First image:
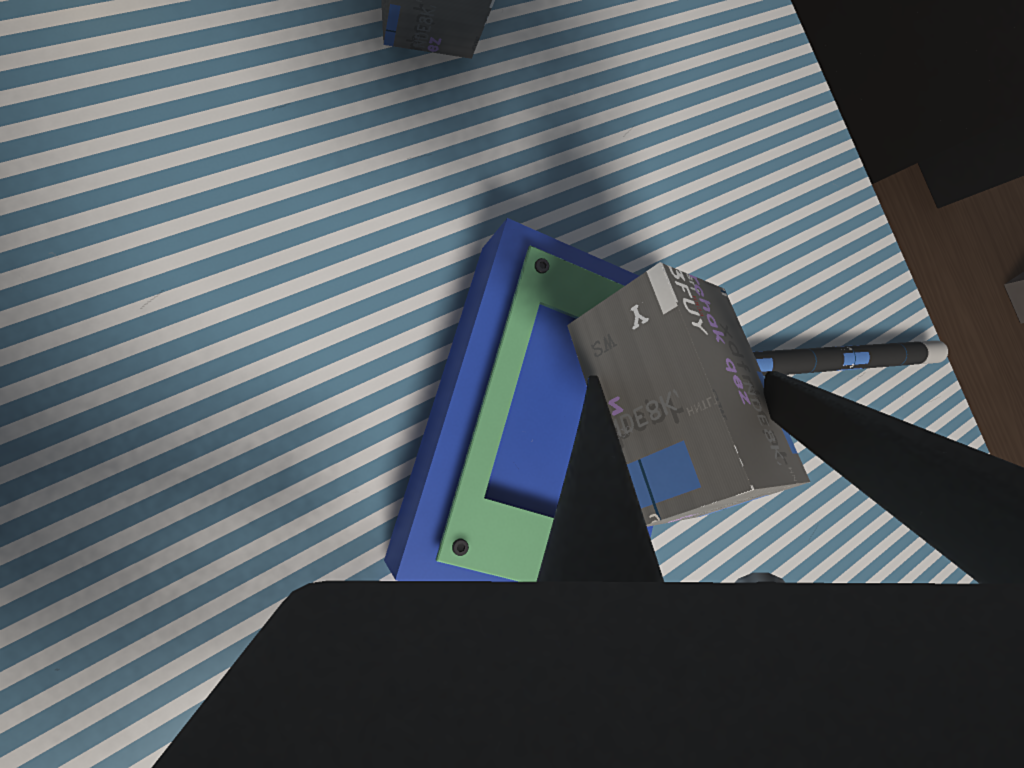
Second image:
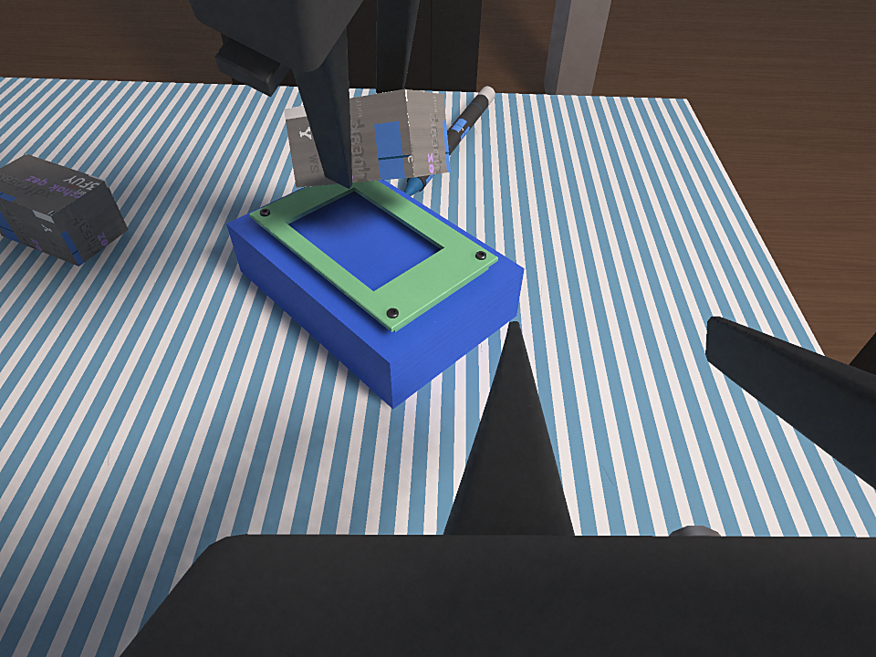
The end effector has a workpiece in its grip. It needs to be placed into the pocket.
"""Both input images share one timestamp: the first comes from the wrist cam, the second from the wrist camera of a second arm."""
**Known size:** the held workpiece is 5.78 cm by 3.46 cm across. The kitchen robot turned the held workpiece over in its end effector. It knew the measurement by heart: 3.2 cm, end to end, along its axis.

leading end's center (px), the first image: (634, 422)
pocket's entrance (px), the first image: (571, 416)
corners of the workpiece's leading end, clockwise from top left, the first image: (567, 325), (636, 340), (701, 516), (632, 529)
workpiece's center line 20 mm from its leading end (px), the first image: (694, 393)
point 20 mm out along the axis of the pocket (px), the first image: (600, 413)
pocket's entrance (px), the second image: (362, 234)
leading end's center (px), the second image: (374, 179)
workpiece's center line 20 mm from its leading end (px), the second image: (368, 131)
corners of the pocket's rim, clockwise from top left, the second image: (284, 221), (354, 187), (444, 247), (373, 291)
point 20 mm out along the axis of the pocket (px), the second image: (359, 197)
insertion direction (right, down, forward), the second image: [-0.02, 0.68, 0.73]
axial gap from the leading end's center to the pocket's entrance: 25 mm
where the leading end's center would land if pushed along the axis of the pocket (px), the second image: (377, 226)
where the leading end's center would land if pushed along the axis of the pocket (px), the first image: (594, 425)
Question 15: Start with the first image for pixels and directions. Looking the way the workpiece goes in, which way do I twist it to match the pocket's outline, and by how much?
Clockwise, 22°
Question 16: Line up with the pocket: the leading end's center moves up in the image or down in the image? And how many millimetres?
up, 3 mm
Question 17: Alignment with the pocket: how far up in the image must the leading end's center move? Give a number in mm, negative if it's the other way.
3
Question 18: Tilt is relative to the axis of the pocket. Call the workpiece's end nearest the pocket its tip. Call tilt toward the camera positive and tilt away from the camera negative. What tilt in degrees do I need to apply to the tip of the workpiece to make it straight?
-27°
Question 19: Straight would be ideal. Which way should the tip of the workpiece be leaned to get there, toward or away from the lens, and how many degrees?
Away from the lens, 27°
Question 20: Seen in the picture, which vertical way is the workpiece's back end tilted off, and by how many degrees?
Up, 18°
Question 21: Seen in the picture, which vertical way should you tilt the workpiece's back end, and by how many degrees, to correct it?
Down, 18°
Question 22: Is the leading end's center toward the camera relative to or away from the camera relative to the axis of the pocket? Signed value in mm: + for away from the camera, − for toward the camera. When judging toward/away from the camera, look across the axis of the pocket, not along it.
8
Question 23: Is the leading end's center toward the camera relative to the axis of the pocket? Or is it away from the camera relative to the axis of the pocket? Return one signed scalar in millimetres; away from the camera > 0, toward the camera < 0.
8
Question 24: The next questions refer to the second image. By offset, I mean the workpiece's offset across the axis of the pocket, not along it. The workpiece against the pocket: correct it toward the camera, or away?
toward the camera
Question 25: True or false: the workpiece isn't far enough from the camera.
False
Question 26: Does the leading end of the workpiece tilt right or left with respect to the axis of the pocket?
right
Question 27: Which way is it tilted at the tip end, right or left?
right
